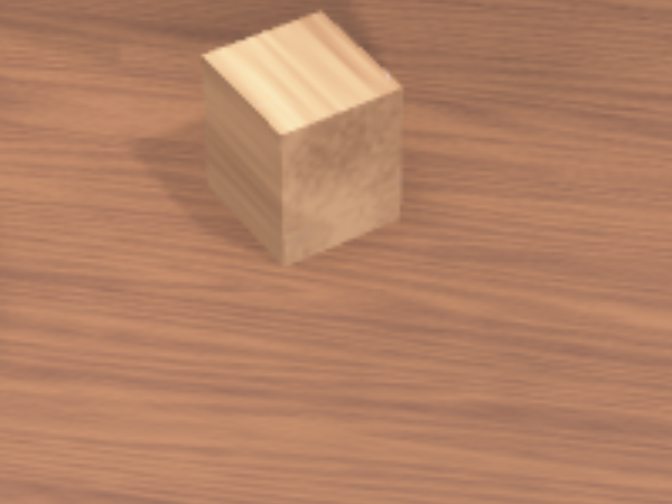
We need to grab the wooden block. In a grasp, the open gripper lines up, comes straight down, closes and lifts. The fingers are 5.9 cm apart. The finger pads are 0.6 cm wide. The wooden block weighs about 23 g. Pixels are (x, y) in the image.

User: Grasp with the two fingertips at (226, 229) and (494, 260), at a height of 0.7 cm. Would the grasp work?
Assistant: No.
